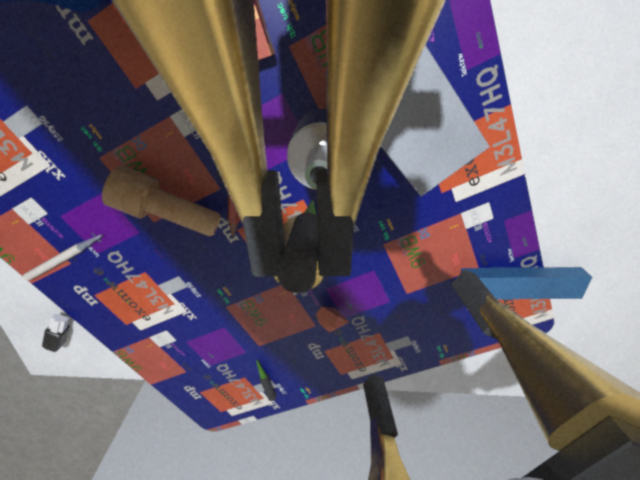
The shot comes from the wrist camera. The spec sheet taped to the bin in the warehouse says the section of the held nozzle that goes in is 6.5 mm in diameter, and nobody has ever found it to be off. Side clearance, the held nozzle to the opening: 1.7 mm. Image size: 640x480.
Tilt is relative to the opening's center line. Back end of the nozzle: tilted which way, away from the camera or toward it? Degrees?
Toward the camera, 7°

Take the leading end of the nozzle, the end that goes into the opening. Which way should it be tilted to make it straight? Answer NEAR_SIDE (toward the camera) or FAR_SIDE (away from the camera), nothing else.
NEAR_SIDE

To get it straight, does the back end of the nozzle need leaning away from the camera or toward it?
Away from the camera

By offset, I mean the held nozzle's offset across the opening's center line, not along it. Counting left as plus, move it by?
-2.0 mm

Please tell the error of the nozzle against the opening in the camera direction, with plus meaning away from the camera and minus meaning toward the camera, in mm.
-2.1 mm

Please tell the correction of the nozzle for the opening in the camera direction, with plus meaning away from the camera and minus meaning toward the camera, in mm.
+2.1 mm

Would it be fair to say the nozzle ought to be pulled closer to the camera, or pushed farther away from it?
pushed
